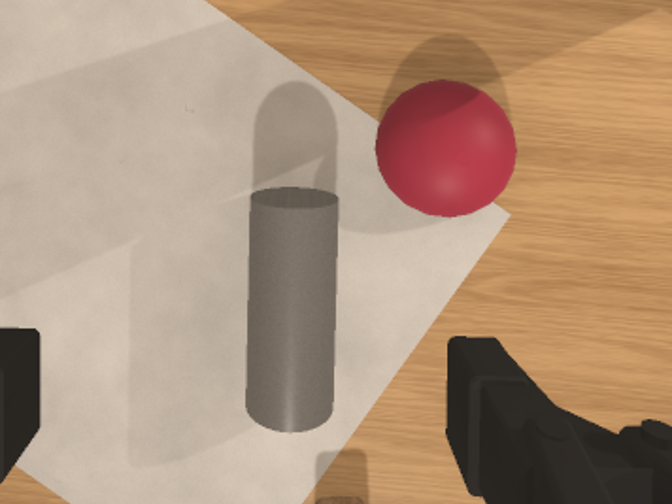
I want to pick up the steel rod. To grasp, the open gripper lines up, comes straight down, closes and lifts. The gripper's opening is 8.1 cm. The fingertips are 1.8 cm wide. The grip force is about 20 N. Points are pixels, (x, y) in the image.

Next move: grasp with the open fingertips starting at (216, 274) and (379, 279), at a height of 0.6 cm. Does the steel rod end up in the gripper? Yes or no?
Yes
